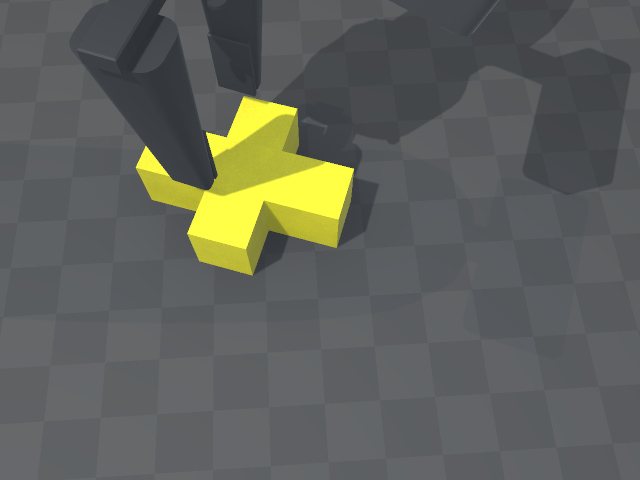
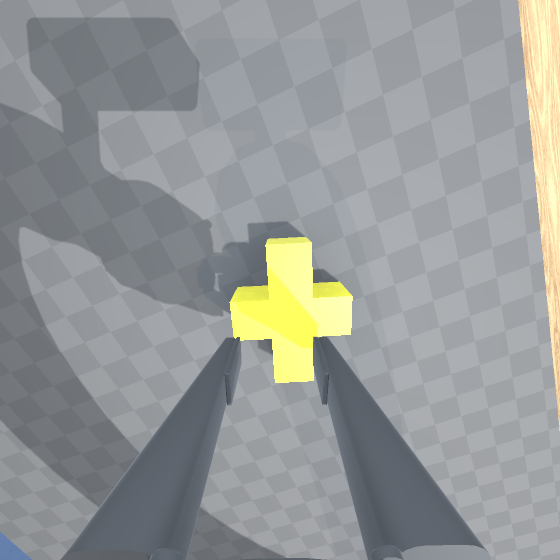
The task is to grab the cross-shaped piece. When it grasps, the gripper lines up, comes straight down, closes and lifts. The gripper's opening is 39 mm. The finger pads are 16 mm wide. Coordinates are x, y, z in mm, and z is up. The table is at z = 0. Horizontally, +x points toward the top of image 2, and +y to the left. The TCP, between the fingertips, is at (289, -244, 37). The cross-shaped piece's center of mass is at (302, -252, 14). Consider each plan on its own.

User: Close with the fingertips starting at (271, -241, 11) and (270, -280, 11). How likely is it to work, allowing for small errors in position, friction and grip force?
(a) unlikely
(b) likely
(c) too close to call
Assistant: c

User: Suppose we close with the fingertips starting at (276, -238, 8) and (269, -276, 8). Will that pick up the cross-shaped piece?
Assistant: Yes

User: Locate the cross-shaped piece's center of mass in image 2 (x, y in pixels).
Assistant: (290, 309)
